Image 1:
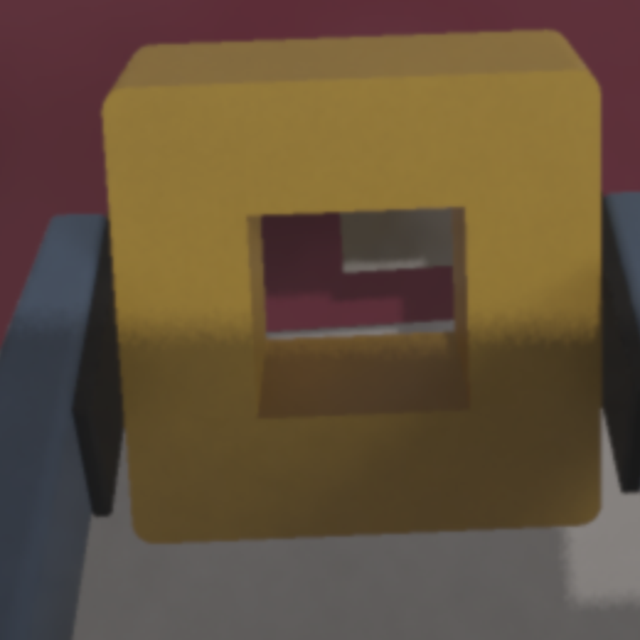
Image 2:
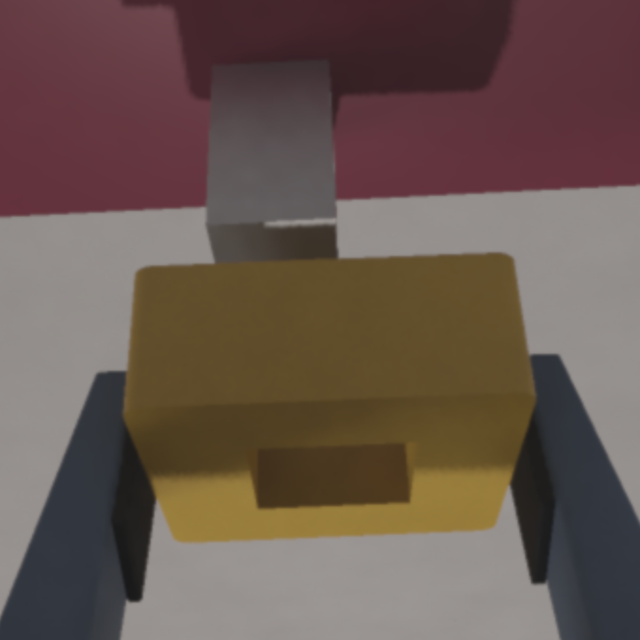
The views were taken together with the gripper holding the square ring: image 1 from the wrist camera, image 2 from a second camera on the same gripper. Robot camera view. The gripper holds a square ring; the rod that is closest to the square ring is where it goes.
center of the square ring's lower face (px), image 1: [357, 245]
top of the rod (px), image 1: [415, 195]
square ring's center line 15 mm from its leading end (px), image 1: [359, 301]
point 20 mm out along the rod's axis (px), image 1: [426, 257]
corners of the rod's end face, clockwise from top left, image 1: [334, 126], [487, 117], [494, 262], [343, 272]
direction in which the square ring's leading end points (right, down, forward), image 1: [-0.02, -0.18, 0.98]
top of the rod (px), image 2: [275, 256]
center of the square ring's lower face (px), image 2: [327, 347]
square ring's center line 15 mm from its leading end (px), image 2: [332, 454]
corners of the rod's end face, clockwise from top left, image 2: [205, 225], [335, 218], [339, 285], [221, 291]
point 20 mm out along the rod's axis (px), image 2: [276, 385]
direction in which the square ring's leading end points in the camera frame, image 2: [-0.04, -0.82, 0.57]
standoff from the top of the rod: 14.9 mm
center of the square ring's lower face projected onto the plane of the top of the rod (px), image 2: [324, 254]
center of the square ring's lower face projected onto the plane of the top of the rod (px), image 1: [355, 200]
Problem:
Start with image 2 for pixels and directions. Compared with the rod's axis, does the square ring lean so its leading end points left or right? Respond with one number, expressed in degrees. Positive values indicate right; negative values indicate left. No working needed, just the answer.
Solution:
-0.2
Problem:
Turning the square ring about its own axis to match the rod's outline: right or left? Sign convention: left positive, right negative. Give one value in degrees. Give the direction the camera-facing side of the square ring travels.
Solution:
1.4
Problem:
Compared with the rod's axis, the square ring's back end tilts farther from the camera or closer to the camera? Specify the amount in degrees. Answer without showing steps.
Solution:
0.0°
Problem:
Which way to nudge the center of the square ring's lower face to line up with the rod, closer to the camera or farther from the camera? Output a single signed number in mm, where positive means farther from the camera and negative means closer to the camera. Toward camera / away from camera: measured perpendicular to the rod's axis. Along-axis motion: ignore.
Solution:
0.5
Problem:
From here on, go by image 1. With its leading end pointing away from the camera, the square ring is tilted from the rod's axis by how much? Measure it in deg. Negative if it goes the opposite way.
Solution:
0.0
